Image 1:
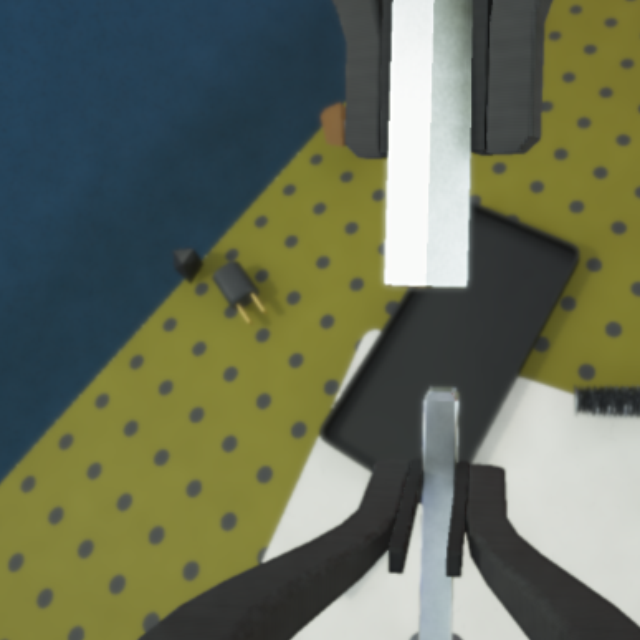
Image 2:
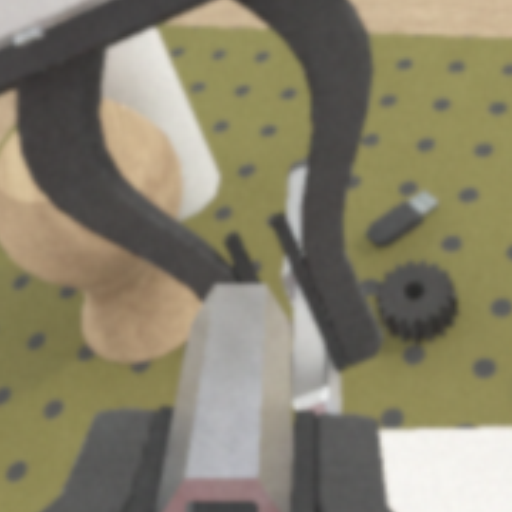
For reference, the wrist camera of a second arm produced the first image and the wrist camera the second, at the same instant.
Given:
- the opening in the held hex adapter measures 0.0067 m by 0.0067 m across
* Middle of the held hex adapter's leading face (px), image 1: [426, 285]
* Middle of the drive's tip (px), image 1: [442, 389]
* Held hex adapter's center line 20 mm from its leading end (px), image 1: [429, 149]
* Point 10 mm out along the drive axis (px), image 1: [443, 338]
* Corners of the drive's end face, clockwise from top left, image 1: [430, 385], [456, 386], [454, 393], [427, 392]
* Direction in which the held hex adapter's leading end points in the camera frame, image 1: [-0.03, 1.00, -0.01]
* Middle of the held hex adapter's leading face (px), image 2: [241, 323]
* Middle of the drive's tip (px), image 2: [316, 415]
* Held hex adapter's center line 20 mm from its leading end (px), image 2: [233, 405]
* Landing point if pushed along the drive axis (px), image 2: [250, 262]
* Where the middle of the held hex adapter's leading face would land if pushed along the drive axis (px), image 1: [422, 436]
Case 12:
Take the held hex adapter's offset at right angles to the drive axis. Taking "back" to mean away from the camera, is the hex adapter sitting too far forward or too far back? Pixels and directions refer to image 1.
too far forward
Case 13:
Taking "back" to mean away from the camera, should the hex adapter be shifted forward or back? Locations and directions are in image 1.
back
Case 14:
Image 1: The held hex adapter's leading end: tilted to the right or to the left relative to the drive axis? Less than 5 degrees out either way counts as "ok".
ok
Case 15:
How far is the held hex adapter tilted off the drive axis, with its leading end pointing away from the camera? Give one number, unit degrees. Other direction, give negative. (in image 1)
-3
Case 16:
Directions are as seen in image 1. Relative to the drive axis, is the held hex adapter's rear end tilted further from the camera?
Yes
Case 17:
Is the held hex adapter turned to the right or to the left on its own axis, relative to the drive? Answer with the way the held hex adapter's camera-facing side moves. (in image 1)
Left
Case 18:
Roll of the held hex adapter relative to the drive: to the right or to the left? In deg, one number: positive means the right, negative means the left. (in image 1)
-24
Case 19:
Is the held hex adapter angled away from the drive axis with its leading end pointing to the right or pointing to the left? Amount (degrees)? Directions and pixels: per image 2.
1 degree left
